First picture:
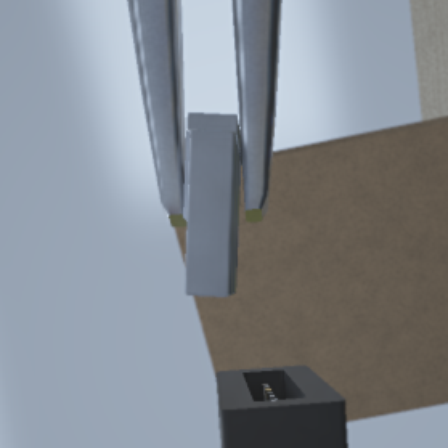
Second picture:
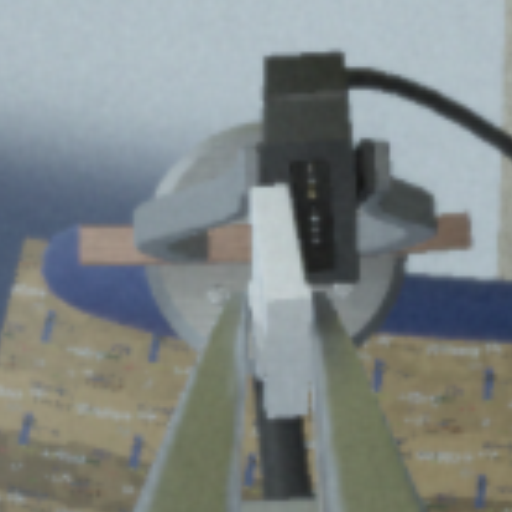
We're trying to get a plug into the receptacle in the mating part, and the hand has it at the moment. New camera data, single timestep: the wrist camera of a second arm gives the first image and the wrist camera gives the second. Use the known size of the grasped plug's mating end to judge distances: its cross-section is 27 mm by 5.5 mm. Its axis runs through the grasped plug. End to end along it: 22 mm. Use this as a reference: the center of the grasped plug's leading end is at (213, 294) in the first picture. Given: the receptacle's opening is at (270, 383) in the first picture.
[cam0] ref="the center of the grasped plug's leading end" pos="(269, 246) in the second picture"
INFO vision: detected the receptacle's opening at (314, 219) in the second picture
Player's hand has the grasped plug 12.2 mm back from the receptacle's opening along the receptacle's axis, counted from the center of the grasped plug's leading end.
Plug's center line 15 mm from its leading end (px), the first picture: (217, 187)
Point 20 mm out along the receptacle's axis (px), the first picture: (261, 233)
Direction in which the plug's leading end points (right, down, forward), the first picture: [-0.04, 1.00, 0.07]
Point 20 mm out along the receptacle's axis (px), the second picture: (319, 313)
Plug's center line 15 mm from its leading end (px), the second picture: (281, 322)
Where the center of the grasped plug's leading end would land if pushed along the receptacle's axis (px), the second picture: (269, 190)
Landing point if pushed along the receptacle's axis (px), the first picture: (219, 380)
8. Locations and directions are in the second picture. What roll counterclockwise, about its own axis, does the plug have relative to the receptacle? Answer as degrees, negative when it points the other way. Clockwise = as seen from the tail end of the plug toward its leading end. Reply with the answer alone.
-4.4
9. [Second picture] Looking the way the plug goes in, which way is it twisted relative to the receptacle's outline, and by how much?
Clockwise, 4.4°
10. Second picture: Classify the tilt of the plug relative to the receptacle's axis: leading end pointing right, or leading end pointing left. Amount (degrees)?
6.0° left
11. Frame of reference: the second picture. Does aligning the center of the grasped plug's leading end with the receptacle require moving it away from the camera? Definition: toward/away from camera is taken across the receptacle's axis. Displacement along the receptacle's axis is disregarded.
Yes
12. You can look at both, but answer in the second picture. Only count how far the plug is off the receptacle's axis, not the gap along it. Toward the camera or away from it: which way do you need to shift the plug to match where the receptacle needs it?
Away
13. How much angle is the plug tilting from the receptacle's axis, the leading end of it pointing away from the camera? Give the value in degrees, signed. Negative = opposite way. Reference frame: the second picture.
+0.6
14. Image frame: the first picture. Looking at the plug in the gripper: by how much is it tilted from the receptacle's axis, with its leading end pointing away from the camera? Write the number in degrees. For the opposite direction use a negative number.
-0.5
